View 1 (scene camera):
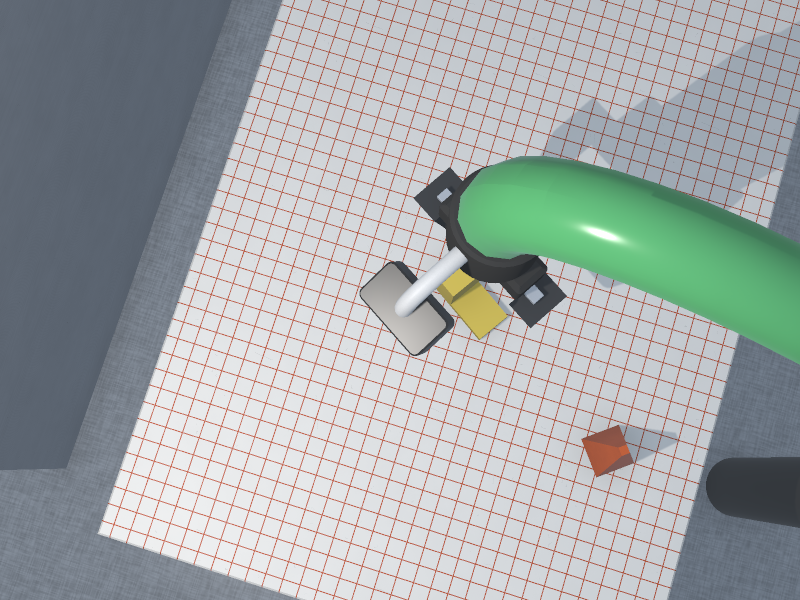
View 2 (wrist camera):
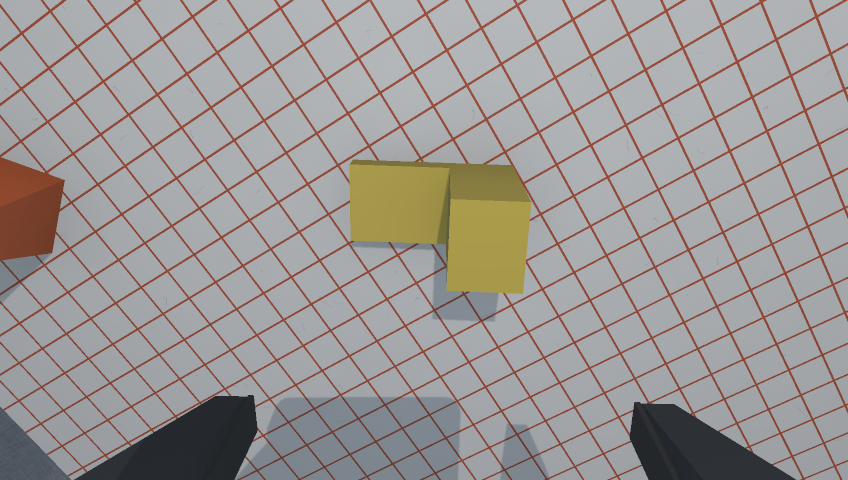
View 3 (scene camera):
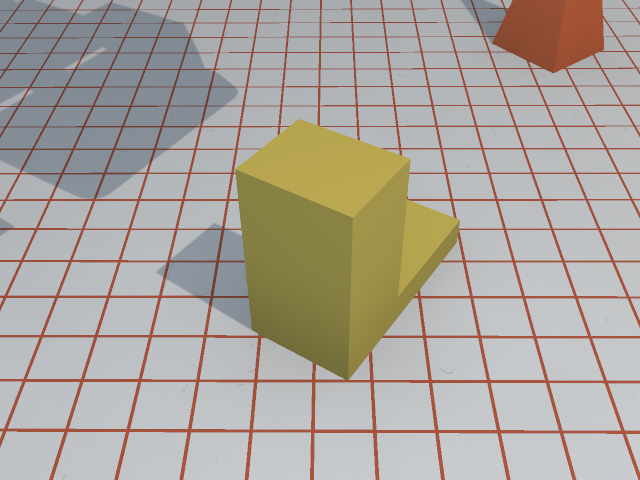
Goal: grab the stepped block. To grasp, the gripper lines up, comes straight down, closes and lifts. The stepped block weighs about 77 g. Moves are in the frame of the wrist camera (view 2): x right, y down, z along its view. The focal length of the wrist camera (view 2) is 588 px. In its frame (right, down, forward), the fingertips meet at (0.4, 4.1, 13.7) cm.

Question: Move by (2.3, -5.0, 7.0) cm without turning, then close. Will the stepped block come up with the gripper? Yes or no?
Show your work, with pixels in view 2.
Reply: Open fingertips: (376, 213) and (625, 214)
Their height above the table: 7.2 cm
Way in: clear.
Between the pads: nothing. They close 0.8 cm short of it.
Answer: No

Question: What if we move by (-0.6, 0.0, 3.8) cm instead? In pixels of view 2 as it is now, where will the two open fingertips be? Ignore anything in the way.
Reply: (273, 374) and (565, 379)
